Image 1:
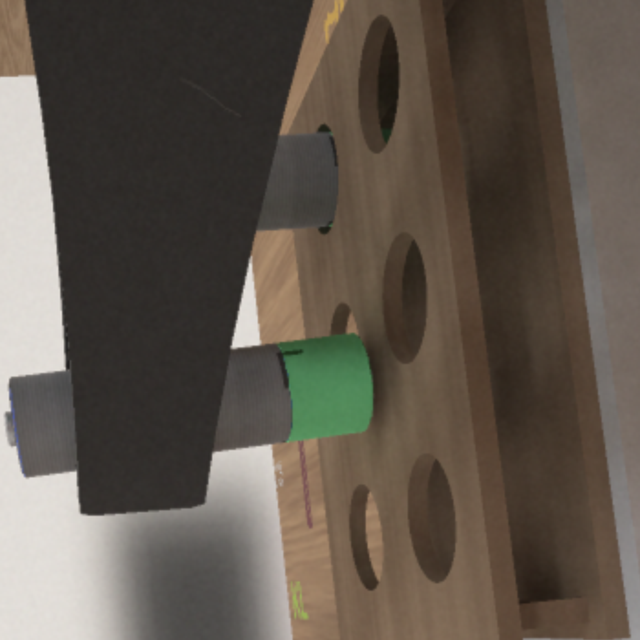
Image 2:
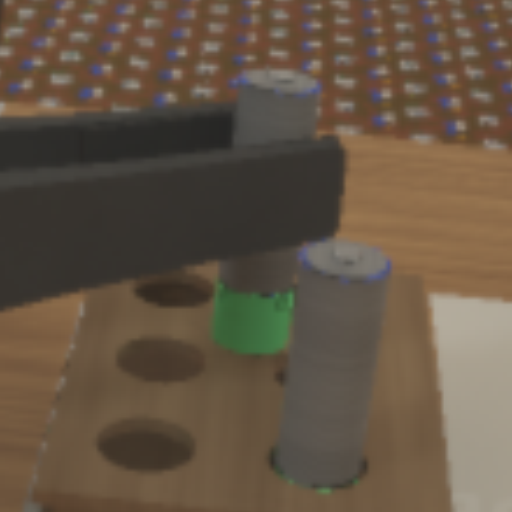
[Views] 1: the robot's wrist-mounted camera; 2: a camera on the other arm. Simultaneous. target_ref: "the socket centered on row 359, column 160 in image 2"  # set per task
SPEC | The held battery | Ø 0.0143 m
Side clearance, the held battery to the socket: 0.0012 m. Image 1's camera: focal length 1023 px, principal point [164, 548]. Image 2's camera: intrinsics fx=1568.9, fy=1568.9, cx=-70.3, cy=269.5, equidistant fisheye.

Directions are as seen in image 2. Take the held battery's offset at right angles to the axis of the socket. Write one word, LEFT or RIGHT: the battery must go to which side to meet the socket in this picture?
LEFT
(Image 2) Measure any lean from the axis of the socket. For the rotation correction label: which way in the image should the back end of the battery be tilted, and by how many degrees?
Left, 2°
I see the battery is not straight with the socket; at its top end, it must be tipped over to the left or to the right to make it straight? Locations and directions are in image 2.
It must be tipped to the left.
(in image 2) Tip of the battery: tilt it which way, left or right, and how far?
2° to the right
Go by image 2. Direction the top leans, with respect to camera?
Away from the camera.
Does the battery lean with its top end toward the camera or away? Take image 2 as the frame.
away
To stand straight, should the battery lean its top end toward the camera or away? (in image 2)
toward
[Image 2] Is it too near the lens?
No
